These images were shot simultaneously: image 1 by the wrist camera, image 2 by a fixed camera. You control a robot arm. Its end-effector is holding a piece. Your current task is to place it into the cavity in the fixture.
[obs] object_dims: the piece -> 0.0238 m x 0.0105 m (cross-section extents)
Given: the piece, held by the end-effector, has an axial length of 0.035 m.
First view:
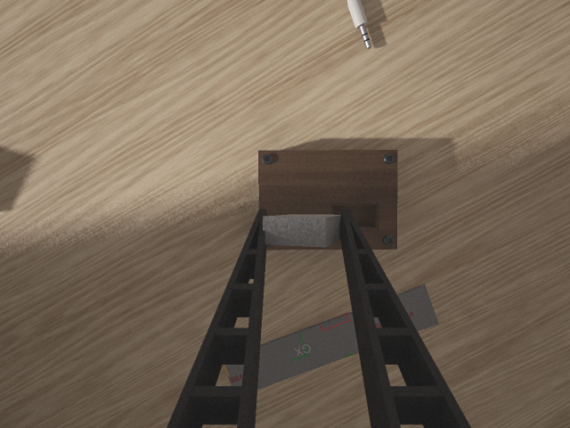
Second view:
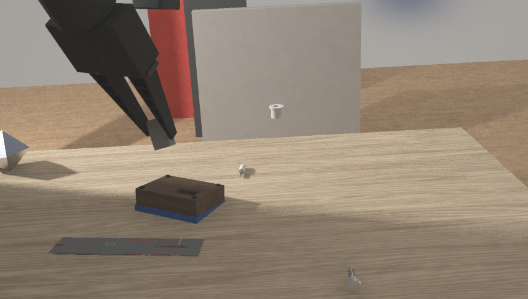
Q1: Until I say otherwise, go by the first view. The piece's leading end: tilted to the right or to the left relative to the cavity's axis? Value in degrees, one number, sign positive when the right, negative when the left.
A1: +20.2
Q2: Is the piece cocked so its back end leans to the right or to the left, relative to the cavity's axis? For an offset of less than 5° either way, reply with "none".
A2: Left
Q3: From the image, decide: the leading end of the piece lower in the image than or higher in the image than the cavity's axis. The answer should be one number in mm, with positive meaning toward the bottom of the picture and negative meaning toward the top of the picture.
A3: +2
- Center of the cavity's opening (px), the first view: [354, 216]
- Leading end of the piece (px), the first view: [317, 225]
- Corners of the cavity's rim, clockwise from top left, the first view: [332, 206], [376, 205], [376, 227], [332, 228]
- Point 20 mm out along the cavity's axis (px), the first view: [361, 218]
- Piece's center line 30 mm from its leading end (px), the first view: [296, 230]
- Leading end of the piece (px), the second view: [165, 147]
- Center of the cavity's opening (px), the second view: [186, 191]
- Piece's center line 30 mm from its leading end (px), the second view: [157, 122]
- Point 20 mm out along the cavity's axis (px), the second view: [186, 174]
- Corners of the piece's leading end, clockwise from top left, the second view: [154, 150], [160, 148], [175, 144], [170, 146]
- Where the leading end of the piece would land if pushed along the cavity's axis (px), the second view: [166, 188]
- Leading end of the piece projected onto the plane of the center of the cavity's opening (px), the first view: [310, 220]
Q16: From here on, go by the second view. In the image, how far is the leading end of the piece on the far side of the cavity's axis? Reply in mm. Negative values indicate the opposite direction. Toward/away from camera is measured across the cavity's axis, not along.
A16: +14
